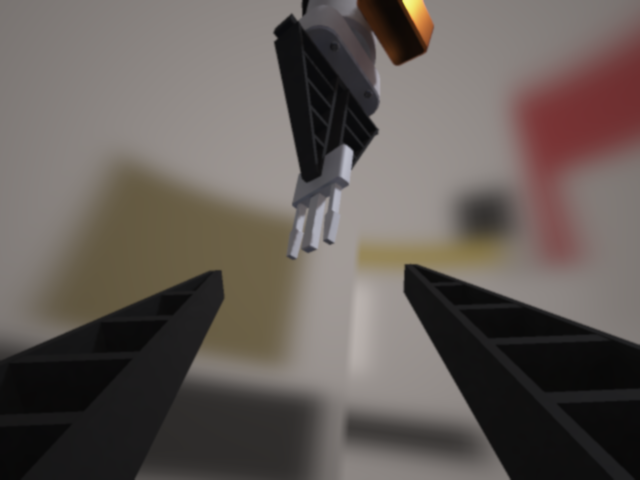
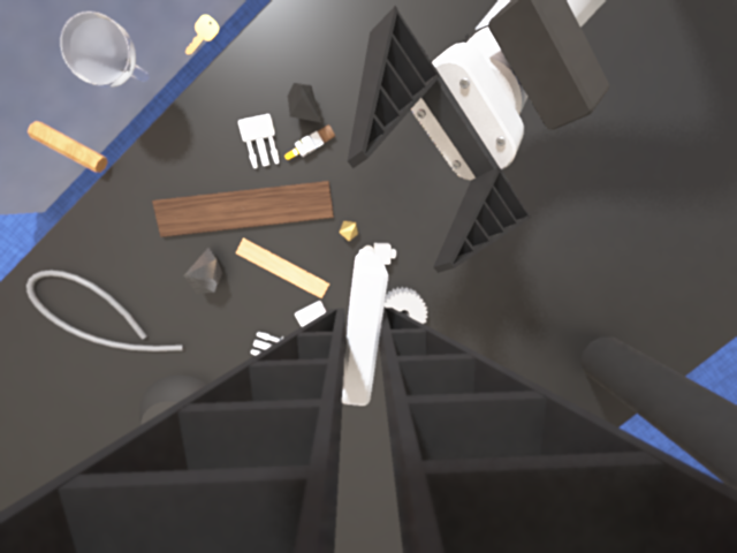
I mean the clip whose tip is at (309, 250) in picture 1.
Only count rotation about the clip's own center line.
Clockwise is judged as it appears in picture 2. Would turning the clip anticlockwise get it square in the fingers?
yes
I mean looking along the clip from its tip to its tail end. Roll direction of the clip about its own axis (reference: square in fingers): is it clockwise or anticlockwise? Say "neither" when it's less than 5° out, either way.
anticlockwise
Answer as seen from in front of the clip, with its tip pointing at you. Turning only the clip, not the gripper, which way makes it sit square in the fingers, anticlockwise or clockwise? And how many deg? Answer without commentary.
9° clockwise
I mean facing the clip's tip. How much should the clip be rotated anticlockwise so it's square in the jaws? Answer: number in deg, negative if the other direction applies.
-9
